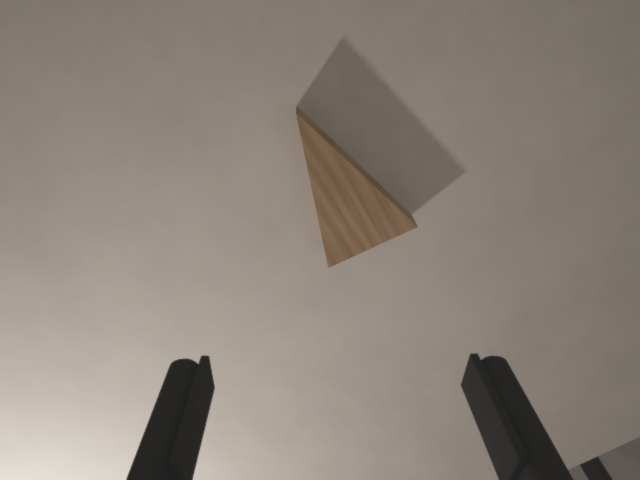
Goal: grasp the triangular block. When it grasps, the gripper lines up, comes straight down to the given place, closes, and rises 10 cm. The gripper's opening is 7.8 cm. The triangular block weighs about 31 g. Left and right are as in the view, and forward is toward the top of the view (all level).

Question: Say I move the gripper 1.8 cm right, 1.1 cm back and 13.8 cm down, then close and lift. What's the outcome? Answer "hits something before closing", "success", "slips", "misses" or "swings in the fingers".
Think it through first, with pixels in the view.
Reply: Open fingertips: (290, 205) and (414, 206)
Their height above the table: 0.6 cm
Way in: clear.
The fingers overlap it by 1.1 cm from their tips.
Width at the pads: 5.6 cm
Once gripped, the pads press on it about 20° from head-on.
Weight: about 31 g
Center of mass: (348, 202), 0.9 cm horizontally from the middle of where it's gripped
The pads can hold that.
Answer: success
